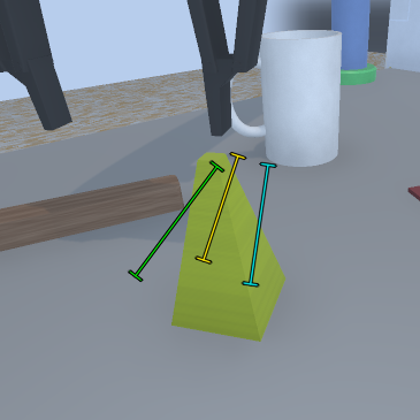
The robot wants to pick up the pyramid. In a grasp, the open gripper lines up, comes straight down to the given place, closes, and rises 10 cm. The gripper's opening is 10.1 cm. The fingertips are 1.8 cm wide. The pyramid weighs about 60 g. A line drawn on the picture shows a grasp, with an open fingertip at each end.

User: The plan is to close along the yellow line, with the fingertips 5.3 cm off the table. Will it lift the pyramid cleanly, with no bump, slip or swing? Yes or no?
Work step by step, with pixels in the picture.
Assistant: Open fingertips: (203, 260) and (238, 155)
Way in: clear.
The fingers overlap it by 2.6 cm from their tips.
Width at the pads: 2.2 cm
Once gripped, the pads press on it about 15° from head-on.
Weight: about 60 g
Center of mass: (227, 263), 0.0 cm horizontally from the middle of where it's gripped
The pads can hold that.
Answer: Yes
